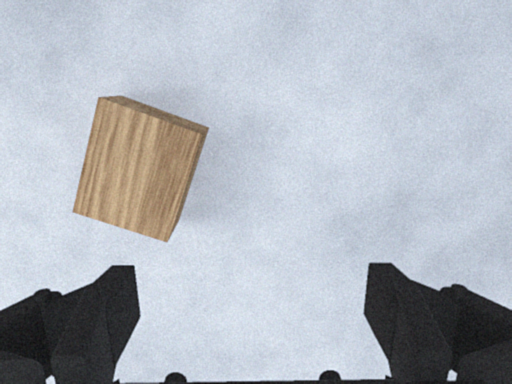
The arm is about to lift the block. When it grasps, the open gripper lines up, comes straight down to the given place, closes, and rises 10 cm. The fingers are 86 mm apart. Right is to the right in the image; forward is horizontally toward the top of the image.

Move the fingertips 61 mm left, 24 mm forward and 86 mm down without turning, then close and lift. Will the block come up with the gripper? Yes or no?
Yes

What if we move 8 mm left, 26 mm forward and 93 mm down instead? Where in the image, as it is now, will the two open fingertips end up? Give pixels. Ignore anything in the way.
[168, 168] and [308, 167]

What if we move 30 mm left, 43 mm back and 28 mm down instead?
[103, 335] and [278, 333]

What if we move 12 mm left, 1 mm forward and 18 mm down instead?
[122, 266] and [325, 264]

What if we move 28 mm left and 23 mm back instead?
[73, 343] and [290, 340]
